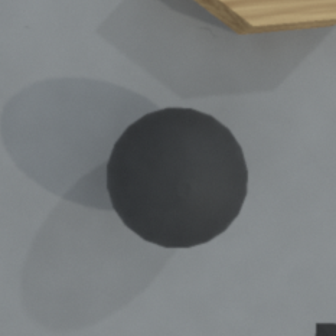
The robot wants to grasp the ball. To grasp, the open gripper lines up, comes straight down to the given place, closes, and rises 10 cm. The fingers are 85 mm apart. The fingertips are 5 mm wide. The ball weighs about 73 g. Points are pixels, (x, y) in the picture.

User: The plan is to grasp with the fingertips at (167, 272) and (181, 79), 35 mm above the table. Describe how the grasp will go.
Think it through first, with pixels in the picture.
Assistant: Way in: clear.
The fingers overlap it by 26 mm from their tips.
Width at the pads: 59 mm
Once gripped, the pads press on it about 10° from head-on.
Weight: about 73 g
Center of mass: (176, 177), 2 mm horizontally from the middle of where it's gripped
The pads can hold that.
Answer: It's held firmly, and lifts cleanly.
